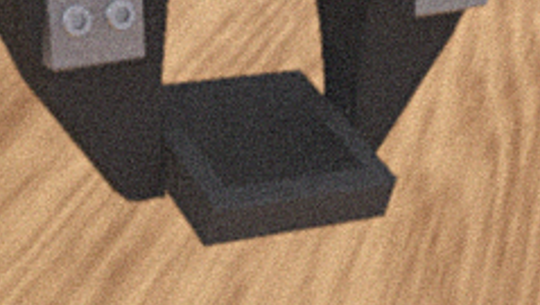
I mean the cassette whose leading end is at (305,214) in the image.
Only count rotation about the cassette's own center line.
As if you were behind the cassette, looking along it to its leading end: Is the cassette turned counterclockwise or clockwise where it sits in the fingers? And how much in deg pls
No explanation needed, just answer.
Counterclockwise, 3°
